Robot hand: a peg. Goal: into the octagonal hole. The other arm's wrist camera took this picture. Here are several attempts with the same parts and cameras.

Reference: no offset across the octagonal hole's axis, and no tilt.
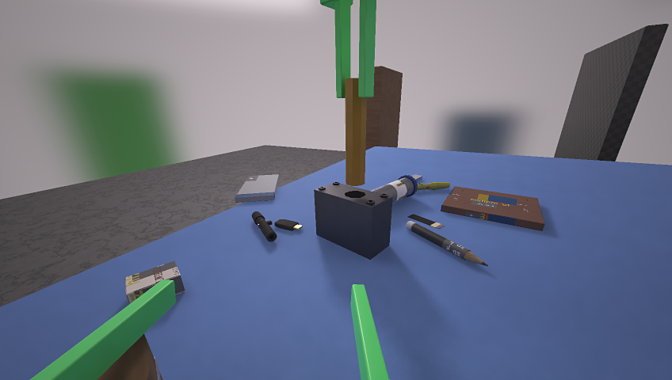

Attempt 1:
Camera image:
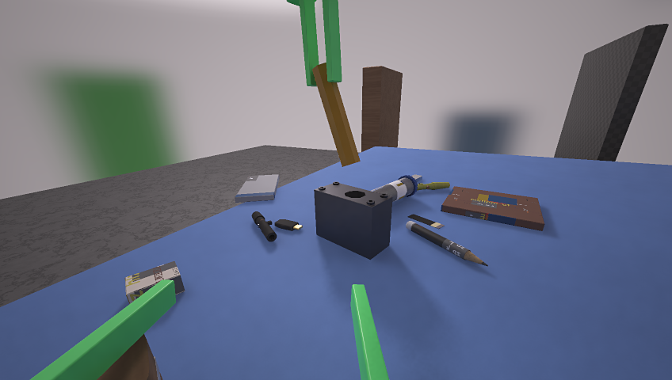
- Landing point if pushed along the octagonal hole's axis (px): [351, 193]

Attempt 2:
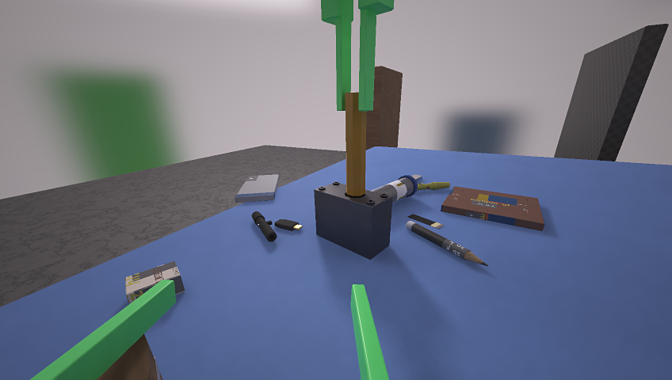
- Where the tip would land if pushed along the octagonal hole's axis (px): [355, 193]

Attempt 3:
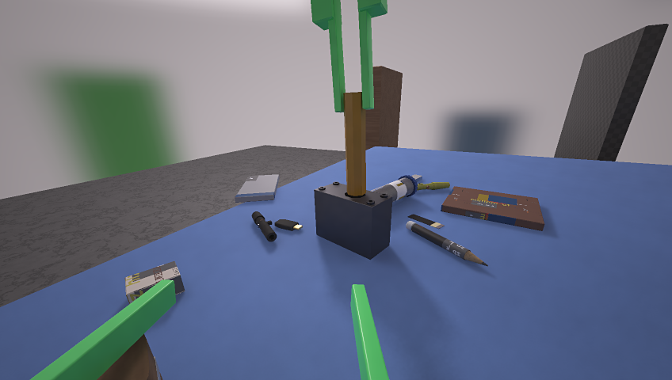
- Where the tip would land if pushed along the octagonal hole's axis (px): [356, 193]

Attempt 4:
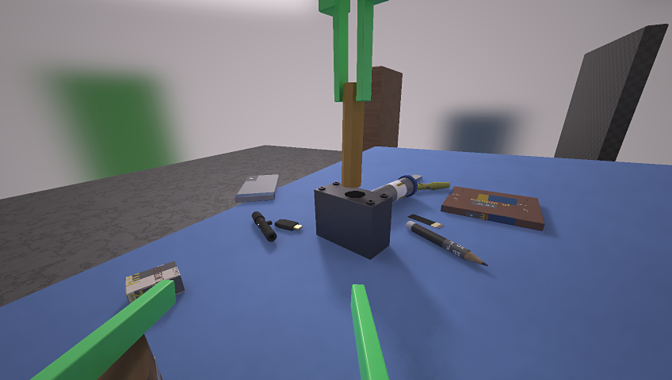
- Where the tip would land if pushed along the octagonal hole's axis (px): [351, 193]
